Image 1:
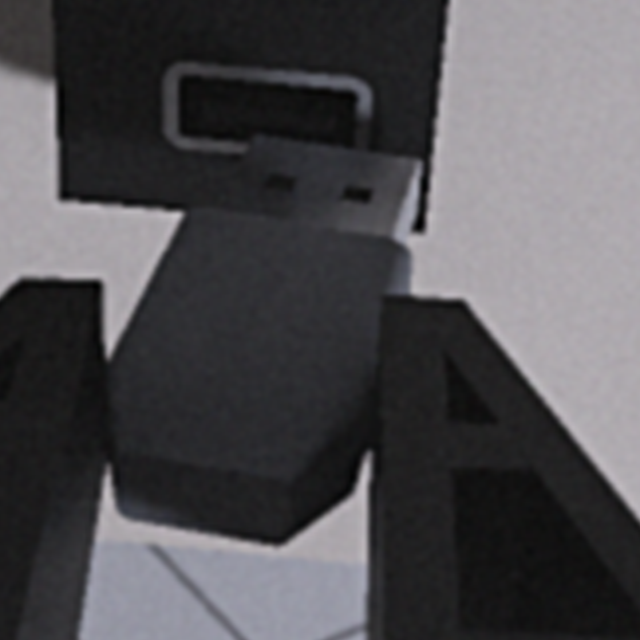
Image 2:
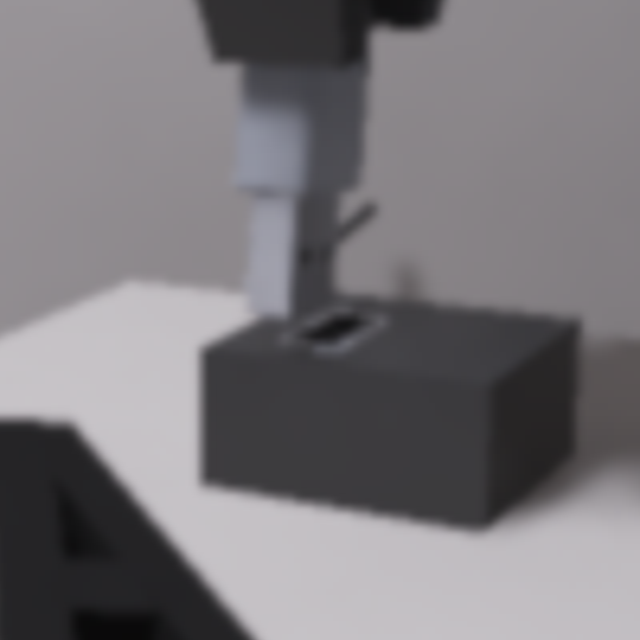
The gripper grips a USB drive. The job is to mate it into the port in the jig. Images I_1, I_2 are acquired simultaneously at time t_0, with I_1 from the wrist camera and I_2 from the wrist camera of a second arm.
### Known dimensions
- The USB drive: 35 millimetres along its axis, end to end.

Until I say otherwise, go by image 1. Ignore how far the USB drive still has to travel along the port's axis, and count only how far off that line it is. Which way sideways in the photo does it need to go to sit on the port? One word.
left
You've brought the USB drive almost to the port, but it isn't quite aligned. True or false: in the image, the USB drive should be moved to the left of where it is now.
True
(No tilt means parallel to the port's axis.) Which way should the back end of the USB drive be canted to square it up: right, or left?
It should be canted right.
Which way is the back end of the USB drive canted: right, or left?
It's canted left.
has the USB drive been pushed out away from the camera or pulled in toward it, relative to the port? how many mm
pushed out away from the camera, 2.0 mm
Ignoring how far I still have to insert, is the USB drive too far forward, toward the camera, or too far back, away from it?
It's too far back.
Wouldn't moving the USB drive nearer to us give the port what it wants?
Yes
